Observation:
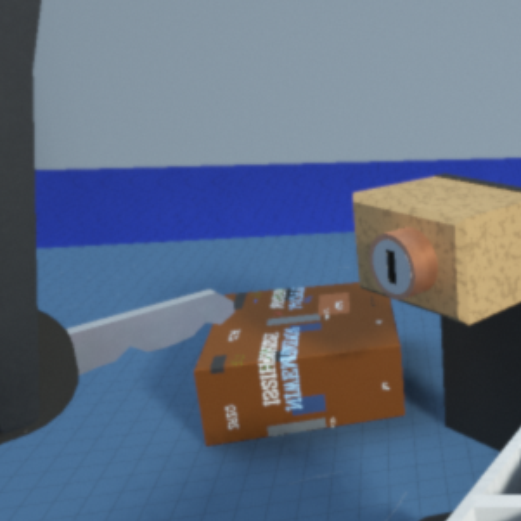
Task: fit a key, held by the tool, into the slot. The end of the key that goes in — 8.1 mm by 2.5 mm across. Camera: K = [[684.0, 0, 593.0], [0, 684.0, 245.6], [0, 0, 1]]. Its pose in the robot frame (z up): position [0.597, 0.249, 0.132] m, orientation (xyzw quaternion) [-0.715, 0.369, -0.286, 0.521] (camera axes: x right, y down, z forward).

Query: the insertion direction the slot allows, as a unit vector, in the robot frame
[1.00, 0.00, 0.00]
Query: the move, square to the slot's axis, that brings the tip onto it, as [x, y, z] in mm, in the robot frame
[0.0, 0.0, -2.8]
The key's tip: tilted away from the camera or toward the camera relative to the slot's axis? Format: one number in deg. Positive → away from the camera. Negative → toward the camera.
0
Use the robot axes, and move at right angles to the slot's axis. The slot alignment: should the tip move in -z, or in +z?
-z
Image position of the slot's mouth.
(391, 267)
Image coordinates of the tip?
(230, 305)
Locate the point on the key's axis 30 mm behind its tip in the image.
(53, 358)
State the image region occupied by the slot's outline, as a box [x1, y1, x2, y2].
[386, 249, 396, 285]
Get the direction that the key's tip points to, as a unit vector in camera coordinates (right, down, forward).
[0.57, -0.23, 0.79]
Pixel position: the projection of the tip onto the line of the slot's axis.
(232, 317)
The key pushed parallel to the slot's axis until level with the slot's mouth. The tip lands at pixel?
(390, 256)
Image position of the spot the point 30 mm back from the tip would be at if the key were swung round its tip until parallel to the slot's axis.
(54, 358)
